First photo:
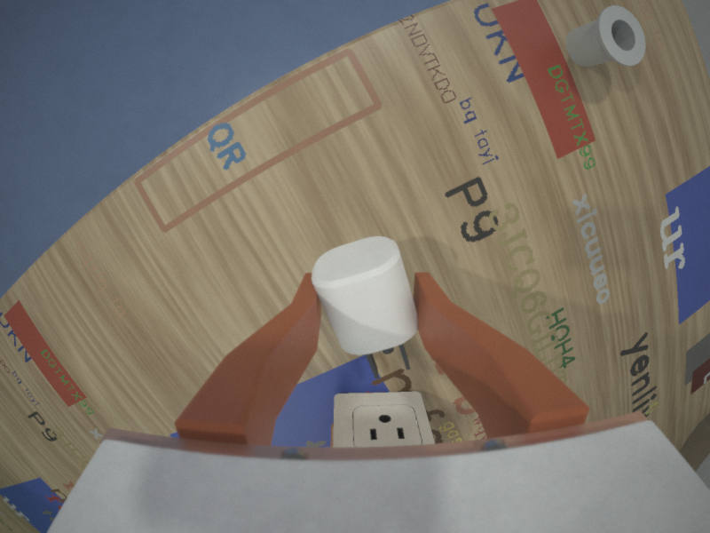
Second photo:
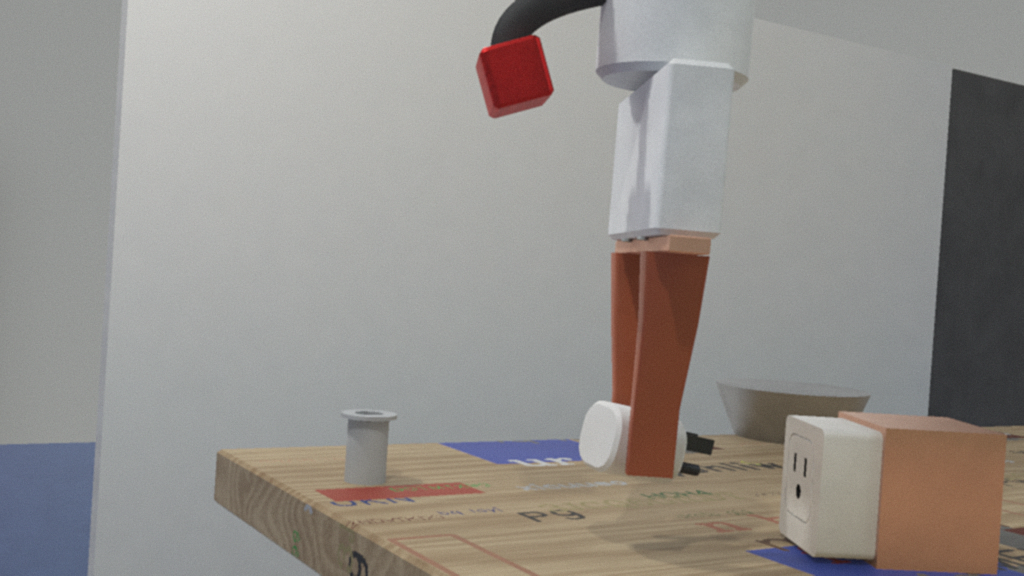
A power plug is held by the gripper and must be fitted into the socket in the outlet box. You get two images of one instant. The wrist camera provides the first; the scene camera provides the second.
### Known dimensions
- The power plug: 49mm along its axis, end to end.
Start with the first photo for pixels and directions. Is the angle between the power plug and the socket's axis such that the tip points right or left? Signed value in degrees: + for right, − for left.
16
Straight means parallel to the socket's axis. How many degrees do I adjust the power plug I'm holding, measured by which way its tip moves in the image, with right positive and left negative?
-16°
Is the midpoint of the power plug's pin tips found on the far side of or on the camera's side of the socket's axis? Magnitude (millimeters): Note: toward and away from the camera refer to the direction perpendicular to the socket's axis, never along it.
6.5 mm to the camera's side
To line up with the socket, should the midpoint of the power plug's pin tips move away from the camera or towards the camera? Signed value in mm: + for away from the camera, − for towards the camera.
6.5
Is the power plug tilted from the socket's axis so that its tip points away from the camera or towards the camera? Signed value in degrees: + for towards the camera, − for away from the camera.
-13
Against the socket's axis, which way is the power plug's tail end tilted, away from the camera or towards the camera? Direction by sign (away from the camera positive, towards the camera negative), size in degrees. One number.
-13
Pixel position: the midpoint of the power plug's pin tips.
(390, 360)
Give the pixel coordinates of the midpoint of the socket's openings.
(386, 426)
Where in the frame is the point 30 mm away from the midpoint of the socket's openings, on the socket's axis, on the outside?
(389, 375)
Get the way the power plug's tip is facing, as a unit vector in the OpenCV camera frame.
[0.30, 0.82, 0.48]
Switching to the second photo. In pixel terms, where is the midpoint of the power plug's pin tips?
(701, 456)
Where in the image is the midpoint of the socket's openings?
(799, 477)
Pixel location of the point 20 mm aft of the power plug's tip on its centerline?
(660, 448)
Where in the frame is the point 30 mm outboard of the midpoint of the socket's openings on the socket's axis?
(728, 473)
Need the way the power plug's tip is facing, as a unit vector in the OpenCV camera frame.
[0.89, 0.23, 0.38]
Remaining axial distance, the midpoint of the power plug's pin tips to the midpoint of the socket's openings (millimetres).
42.0 mm
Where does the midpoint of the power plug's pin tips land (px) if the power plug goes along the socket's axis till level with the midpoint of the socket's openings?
(800, 462)
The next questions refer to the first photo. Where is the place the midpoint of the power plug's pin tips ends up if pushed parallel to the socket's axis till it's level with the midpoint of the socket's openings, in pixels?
(385, 435)
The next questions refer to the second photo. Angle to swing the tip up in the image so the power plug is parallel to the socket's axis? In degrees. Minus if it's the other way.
7
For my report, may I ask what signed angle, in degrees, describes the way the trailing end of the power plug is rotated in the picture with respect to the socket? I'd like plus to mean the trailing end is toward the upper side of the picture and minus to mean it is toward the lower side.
+7°
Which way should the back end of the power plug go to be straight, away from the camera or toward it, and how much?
Away from the camera, 20 degrees.
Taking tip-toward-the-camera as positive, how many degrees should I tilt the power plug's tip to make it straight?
20 degrees
